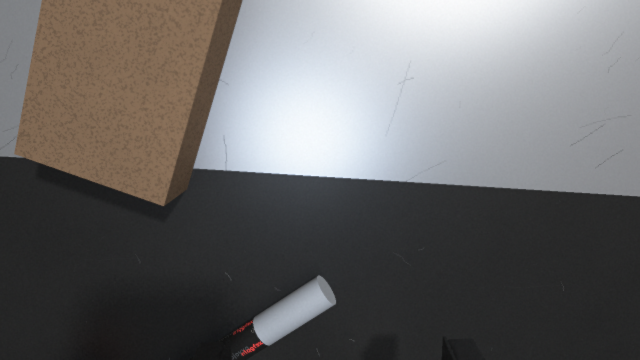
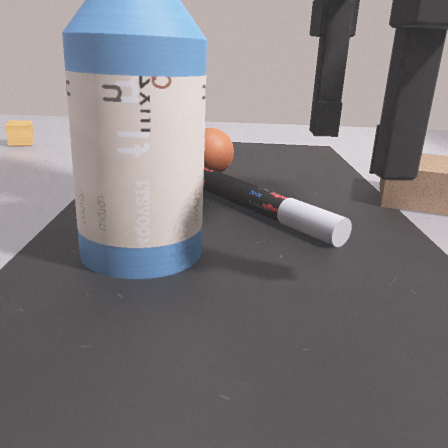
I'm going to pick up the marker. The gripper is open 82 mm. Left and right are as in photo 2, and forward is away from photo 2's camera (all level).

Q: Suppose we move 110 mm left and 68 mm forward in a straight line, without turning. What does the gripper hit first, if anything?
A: The bottle
